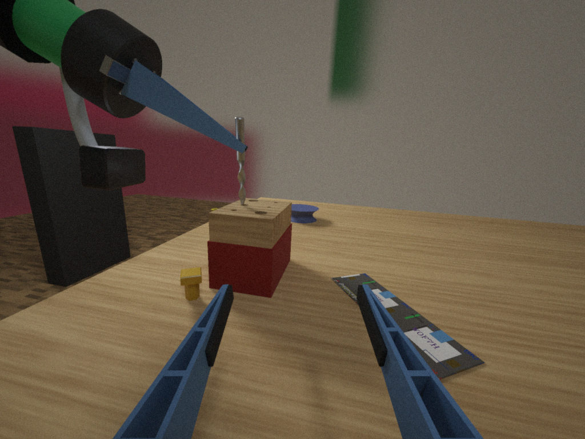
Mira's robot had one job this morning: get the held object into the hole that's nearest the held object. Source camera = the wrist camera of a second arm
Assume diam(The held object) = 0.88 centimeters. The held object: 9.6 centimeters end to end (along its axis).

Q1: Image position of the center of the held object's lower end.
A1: (242, 203)
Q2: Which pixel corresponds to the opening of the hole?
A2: (244, 204)
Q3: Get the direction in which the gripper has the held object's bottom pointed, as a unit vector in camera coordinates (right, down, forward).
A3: [-0.08, 0.83, 0.54]
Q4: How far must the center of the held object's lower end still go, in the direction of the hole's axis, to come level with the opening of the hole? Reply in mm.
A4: 2.9 mm
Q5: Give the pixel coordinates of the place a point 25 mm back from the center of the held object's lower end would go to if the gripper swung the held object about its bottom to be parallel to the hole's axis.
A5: (242, 182)
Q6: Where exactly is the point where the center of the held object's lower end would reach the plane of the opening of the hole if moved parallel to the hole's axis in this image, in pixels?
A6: (242, 205)
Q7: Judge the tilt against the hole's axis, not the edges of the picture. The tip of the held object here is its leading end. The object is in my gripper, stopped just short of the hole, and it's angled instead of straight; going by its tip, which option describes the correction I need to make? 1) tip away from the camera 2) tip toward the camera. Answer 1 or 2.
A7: 2
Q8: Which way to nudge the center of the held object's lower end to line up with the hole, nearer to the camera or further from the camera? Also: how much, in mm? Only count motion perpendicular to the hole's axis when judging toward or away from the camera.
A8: Unclear from this view: probably between 2.0 mm nearer and 23.0 mm further. I'd look again from closer, or from another side.
